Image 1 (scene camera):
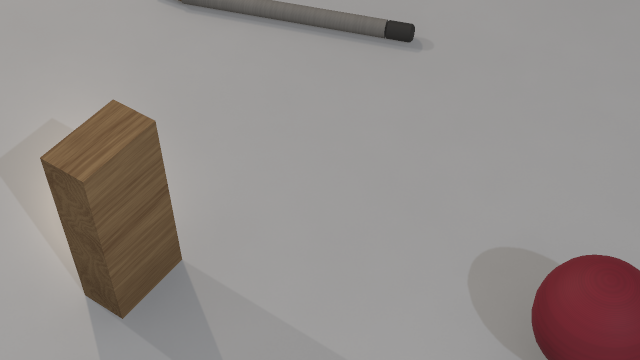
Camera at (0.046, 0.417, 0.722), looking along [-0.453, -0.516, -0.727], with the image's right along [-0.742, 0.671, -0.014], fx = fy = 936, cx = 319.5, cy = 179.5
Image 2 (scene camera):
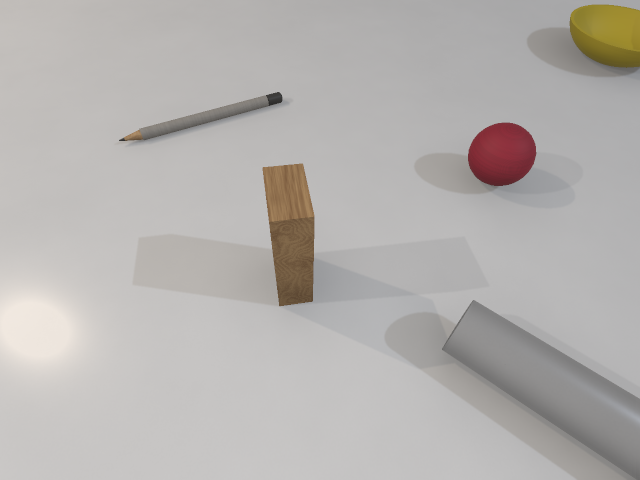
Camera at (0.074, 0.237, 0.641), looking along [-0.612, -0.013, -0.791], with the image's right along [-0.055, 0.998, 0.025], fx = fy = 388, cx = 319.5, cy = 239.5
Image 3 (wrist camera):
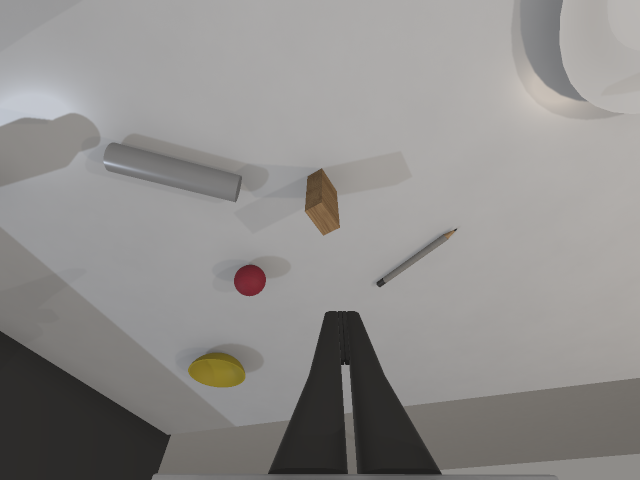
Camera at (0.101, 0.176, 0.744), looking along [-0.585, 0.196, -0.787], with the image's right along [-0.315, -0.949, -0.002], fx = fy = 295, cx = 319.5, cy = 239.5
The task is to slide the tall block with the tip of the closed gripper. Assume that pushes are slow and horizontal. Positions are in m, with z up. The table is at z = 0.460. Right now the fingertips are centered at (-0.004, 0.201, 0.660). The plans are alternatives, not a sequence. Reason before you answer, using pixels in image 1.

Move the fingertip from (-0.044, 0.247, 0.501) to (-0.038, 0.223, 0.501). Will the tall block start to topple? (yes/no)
Center of mass: (118, 213)
Path: (178, 236) to (118, 202)
The push is 0.041 m up, and the edge of the base is 0.009 m past the center of mass.
Tipping takes table friction over about 0.2, and most tables have more.
Answer: yes

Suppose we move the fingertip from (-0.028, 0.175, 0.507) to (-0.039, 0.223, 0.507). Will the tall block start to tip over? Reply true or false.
Center of mass: (118, 213)
Path: (9, 128) to (117, 188)
The push is 0.047 m up, and the edge of the base is 0.009 m past the center of mass.
Tipping takes table friction over about 0.2, and most tables have more.
Answer: true
